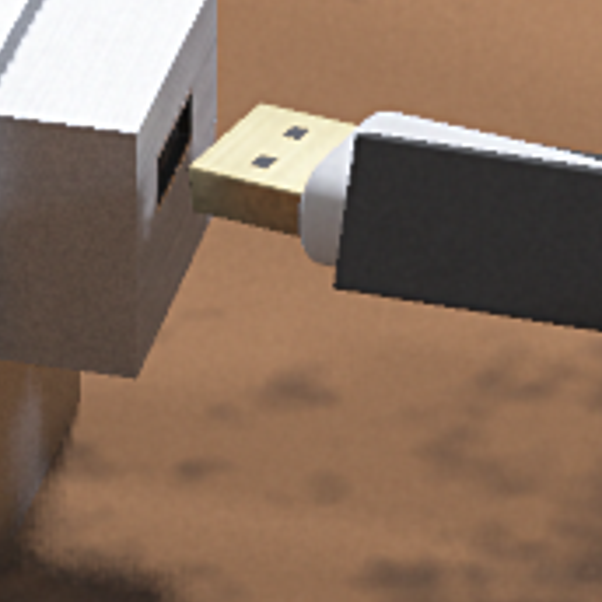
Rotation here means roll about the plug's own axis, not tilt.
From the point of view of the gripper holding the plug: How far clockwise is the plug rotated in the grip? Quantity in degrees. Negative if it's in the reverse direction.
-31
